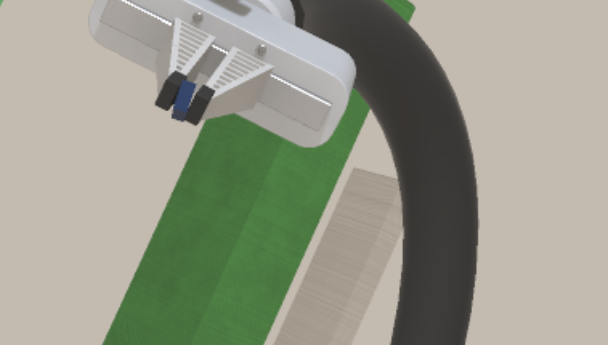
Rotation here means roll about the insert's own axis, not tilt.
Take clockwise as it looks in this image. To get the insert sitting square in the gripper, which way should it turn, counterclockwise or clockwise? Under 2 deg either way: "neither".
Clockwise

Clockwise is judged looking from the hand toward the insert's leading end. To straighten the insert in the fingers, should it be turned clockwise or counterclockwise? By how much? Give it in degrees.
Counterclockwise, 8 deg

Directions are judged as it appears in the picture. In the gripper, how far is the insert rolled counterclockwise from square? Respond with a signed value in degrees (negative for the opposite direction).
+8

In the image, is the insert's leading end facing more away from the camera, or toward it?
Toward

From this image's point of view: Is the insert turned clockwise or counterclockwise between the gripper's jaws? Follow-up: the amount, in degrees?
Counterclockwise, 8 deg
